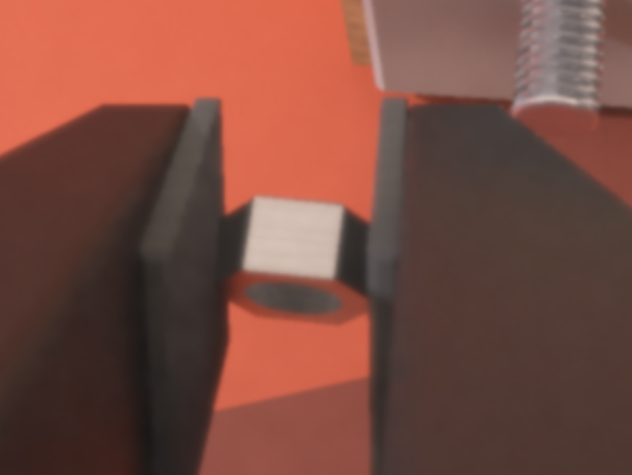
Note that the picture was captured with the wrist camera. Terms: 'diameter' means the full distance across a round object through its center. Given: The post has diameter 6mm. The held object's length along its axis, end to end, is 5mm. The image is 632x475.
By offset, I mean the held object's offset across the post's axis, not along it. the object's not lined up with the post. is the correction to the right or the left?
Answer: to the right
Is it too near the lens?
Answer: Yes
